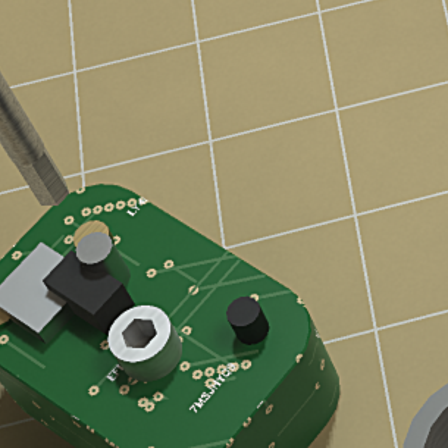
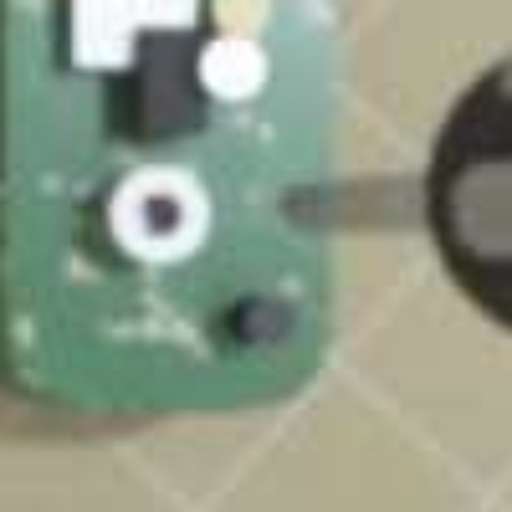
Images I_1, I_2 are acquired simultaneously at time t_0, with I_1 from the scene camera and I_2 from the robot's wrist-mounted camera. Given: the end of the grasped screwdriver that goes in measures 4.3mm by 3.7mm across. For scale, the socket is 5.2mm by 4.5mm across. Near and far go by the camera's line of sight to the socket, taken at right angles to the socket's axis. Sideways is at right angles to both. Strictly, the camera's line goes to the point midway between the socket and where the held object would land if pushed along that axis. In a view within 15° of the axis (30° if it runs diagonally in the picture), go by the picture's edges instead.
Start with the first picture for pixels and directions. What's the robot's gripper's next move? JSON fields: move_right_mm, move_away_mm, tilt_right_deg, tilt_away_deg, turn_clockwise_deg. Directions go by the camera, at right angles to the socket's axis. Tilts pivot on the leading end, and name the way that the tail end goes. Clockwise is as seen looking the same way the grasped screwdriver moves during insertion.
{"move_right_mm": -0.2, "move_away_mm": -0.1, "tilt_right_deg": 0, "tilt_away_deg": 0, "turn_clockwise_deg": 0}

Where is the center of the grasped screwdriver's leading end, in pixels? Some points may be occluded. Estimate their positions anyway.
(53, 193)

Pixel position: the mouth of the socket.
(139, 333)

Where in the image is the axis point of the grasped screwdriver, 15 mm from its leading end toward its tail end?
(12, 128)

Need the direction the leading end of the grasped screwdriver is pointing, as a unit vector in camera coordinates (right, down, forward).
[0.07, 0.60, 0.80]

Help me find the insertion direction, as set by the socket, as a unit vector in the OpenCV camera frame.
[0.07, 0.60, 0.80]

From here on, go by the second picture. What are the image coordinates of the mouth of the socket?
(160, 214)

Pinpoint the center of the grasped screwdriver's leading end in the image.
(301, 207)

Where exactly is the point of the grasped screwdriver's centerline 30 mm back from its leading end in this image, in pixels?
(455, 200)

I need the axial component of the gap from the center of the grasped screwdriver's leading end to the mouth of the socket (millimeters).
37.2 mm

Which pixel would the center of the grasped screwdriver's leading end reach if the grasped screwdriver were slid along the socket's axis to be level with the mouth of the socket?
(162, 214)

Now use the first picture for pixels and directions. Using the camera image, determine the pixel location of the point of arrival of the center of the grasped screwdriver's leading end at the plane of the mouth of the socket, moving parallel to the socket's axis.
(140, 332)

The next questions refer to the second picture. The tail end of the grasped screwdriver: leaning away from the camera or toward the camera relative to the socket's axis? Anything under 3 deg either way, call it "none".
none
